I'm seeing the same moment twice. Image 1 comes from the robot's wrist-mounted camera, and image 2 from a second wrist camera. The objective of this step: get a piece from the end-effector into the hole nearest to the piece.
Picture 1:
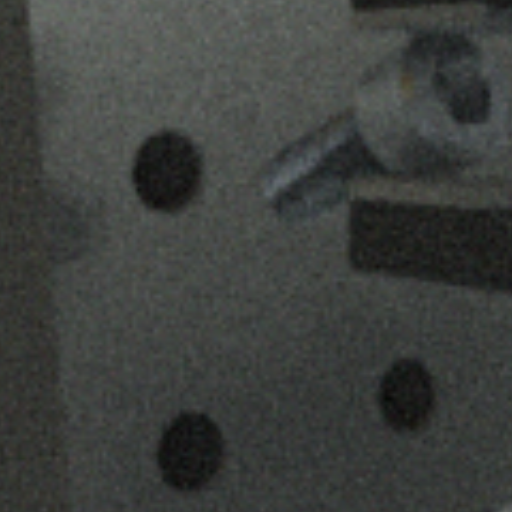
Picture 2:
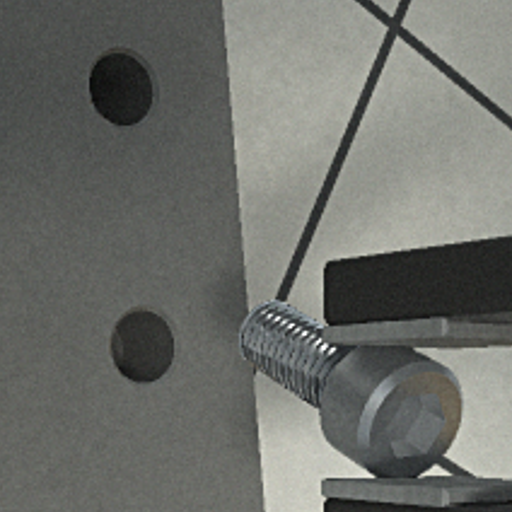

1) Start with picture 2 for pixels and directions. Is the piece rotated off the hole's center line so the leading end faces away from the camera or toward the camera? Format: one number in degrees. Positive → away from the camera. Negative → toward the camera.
3
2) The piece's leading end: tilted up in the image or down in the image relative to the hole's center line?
Up
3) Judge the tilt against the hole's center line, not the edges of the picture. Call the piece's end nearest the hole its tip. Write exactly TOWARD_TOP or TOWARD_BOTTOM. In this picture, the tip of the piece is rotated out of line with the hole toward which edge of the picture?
TOWARD_TOP
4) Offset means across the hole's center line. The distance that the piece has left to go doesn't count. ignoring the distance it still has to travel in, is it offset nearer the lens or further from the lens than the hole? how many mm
further from the lens, 0.8 mm
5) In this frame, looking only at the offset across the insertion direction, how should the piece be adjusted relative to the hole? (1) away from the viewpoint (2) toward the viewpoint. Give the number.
2
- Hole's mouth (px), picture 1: (169, 172)
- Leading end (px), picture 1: (291, 189)
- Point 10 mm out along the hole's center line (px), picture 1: (217, 176)
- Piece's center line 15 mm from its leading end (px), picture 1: (381, 137)
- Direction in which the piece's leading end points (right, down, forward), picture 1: [-0.51, 0.39, 0.77]
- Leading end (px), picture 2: (266, 333)
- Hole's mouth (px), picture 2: (145, 346)
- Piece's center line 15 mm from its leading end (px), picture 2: (345, 381)
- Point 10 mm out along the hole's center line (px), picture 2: (188, 343)
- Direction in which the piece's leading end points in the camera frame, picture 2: [-0.48, -0.34, 0.81]
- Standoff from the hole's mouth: 24.8 mm
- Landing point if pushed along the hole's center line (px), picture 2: (151, 341)
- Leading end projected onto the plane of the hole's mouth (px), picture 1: (163, 178)
